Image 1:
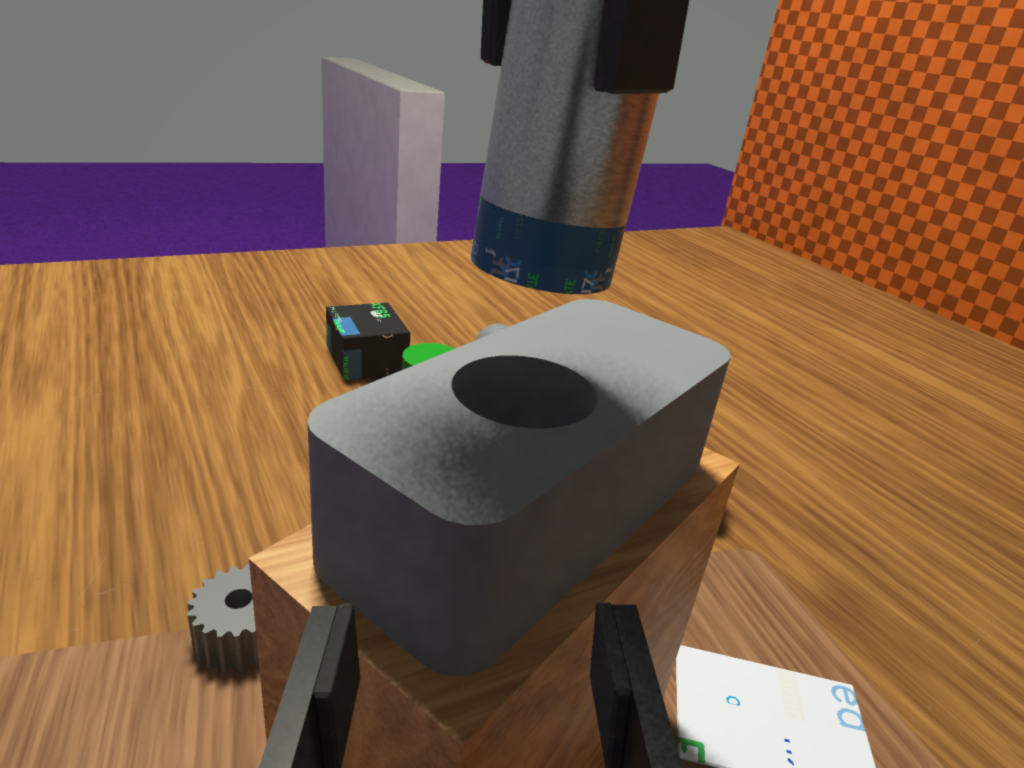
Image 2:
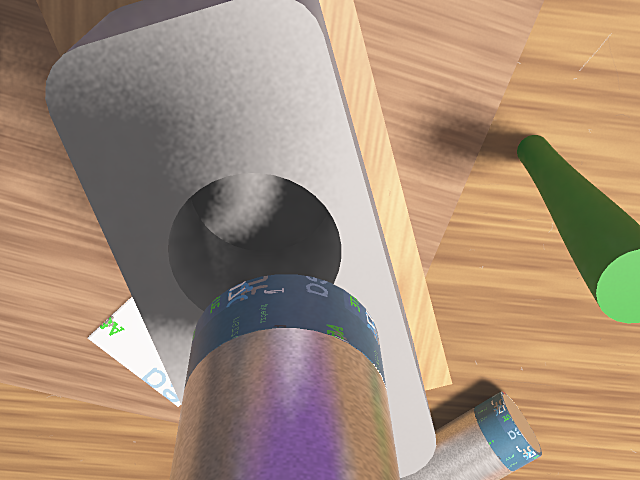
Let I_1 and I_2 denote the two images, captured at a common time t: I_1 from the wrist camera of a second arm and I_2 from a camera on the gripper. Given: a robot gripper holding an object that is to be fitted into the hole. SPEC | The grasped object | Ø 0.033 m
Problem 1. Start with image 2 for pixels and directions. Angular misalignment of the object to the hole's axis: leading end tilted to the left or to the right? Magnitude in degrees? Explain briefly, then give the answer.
Leading end at (286, 350)
20 mm back along its center line: (285, 433)
If it were straight, that would be at (284, 424)
The difference has a component of 1.6 px to the right
At about 6.48 px/mm, that's 1.6 / 6.48 = 0.2 mm
Its tail end leans asin(0.2 / 20) = 1° that way, so its leading end points to the left
Answer: 1° left
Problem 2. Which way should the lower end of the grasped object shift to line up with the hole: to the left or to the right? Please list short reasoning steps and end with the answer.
Leading end at (286, 350), hole at (255, 253)
Gap along the axis ≈ 26.9 mm
Pushed straight in, it lands at (287, 276)
Its miss has a component of 33.6 px to the right
Scale that way ≈ 4.89 px/mm
Offset = 33.6 / 4.89 = 6.9 mm
Answer: Left
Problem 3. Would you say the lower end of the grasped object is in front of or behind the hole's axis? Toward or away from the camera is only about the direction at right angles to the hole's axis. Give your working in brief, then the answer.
Image 2: leading end at (286, 350), hole at (255, 253)
Image 1: leading end at (540, 270), hole at (524, 388)
Let g be the gap along the axis, d the offset away from image 2's camera, and s the offset to the right in image 2
s ≈ 6.9 mm
In image 2 it looks 16.4 mm out along the axis: 0.46 g + 0.89 d - 0.04 s = 16.4
In image 1 it looks 27.7 mm out along the axis: 0.88 g + 0.28 d + 0.39 s = 27.7
Solving: g = 26.9 mm, d = 4.8 mm
Answer: Behind
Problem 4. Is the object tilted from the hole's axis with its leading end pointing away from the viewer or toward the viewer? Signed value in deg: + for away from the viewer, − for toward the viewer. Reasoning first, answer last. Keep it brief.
Leading end at (286, 350)
20 mm back along its center line: (285, 433)
If it were straight, that would be at (284, 424)
The difference has a component of 9.4 px away from the viewer
At about 5.13 px/mm, that's 9.4 / 5.13 = 1.8 mm
Its tail end leans asin(1.8 / 20) = 5° that way, so its leading end points toward the viewer
Answer: -5
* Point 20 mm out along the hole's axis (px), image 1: (535, 311)
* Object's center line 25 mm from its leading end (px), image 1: (563, 159)
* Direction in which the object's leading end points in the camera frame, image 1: [-0.18, 0.89, 0.42]
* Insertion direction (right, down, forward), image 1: [-0.10, 0.87, 0.48]
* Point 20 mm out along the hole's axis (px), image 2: (250, 304)
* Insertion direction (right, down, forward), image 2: [-0.03, -0.44, 0.90]
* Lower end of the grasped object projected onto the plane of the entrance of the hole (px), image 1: (526, 372)
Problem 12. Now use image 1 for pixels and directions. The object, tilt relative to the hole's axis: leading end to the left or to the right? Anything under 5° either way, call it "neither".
neither
